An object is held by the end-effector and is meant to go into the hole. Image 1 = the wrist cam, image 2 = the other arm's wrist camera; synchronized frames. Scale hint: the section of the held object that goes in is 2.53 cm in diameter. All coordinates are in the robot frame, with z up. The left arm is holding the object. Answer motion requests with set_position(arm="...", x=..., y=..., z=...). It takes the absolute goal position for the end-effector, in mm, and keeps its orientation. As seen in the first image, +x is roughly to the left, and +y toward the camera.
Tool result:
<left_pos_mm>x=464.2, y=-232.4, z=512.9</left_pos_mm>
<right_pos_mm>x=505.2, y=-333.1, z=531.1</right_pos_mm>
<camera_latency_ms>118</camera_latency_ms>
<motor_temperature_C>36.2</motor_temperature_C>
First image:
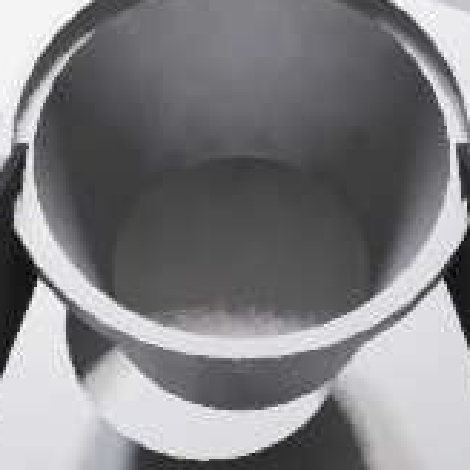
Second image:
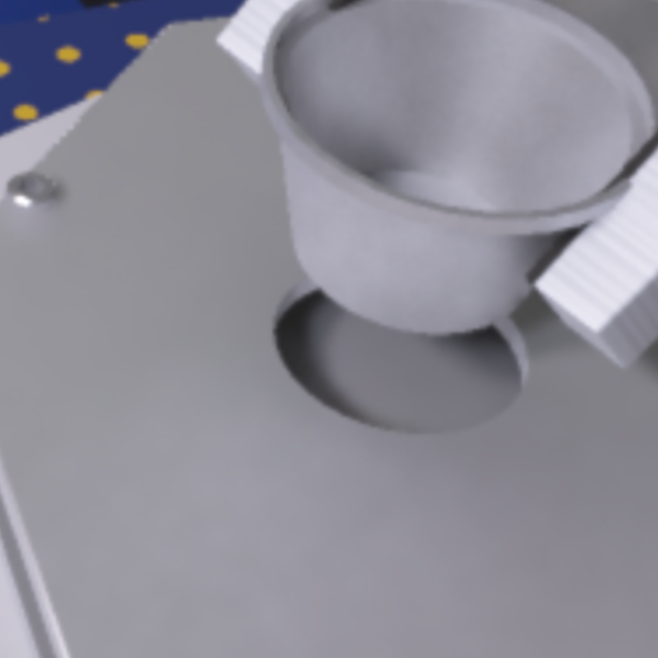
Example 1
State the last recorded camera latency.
118 ms
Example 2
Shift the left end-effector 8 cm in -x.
set_position(arm="left", x=384.2, y=-232.4, z=512.9)
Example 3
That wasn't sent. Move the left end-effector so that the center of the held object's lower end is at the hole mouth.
set_position(arm="left", x=466.9, y=-234.2, z=502.0)
